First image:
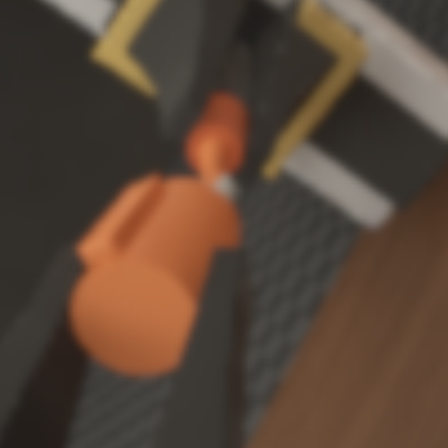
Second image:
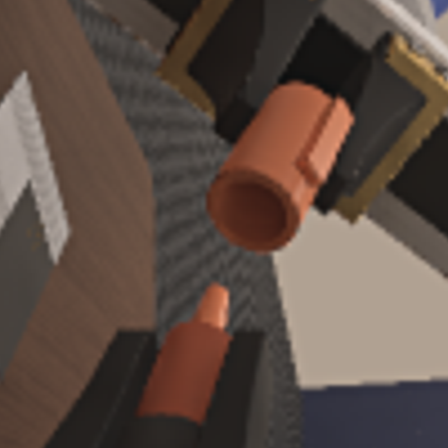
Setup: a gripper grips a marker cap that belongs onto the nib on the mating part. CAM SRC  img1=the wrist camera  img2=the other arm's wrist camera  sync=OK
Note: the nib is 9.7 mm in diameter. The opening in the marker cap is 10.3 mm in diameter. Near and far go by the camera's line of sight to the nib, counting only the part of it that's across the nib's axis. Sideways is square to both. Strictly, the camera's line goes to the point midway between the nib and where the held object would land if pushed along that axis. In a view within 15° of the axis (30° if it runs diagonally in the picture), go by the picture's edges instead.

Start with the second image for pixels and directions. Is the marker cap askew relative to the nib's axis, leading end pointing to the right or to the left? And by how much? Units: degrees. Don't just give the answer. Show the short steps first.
Leading end at (252, 212)
20 mm back along its center line: (288, 147)
If it were straight, that would be at (271, 142)
The difference has a component of 17.5 px to the right
At about 6.49 px/mm, that's 17.5 / 6.49 = 2.7 mm
Its tail end leans asin(2.7 / 20) = 8° that way, so its leading end points to the left
Answer: Left, 8 degrees
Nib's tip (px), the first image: (211, 174)
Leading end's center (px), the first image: (190, 226)
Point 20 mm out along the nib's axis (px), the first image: (201, 226)
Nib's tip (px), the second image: (217, 293)
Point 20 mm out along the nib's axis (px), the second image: (242, 207)
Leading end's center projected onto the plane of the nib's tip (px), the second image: (228, 299)
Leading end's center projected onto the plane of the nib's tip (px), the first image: (200, 174)

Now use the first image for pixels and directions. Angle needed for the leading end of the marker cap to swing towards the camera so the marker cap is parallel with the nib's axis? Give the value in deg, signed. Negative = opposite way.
1
